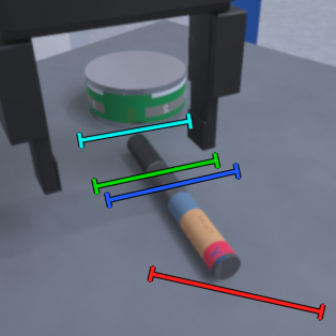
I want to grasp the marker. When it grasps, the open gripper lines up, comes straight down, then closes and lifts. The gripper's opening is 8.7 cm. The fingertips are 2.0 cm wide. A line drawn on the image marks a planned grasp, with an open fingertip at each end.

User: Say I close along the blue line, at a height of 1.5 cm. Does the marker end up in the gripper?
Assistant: No
